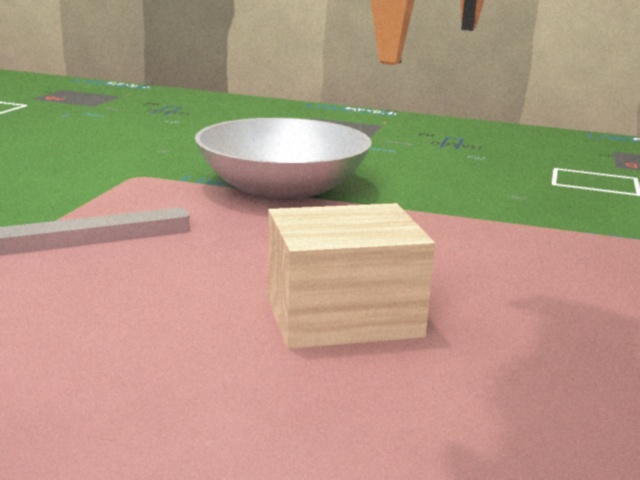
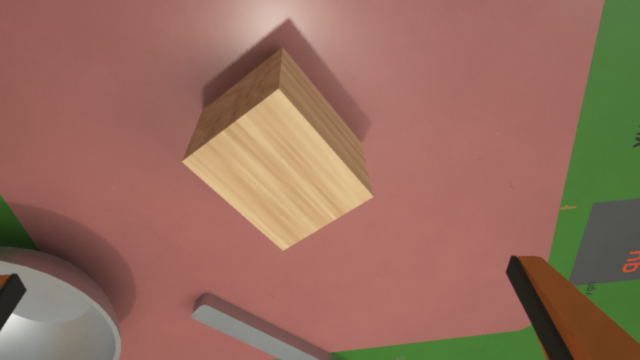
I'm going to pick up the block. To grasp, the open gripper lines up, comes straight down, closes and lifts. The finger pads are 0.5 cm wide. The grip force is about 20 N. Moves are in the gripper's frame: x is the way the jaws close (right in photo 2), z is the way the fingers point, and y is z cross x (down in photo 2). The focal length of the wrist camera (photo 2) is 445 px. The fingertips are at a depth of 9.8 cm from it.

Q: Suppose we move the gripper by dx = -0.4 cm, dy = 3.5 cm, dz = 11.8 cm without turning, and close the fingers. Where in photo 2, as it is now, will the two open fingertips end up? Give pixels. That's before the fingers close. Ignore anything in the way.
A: [168, 144] and [391, 137]

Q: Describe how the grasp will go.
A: It's held firmly, and lifts cleanly.

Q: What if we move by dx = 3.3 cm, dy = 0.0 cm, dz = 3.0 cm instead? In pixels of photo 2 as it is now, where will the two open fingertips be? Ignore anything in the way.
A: [198, 193] and [581, 181]

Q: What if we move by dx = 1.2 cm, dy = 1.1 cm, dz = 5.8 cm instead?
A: [159, 173] and [472, 163]

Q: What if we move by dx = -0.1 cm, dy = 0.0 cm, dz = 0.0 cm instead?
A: [16, 281] and [501, 263]
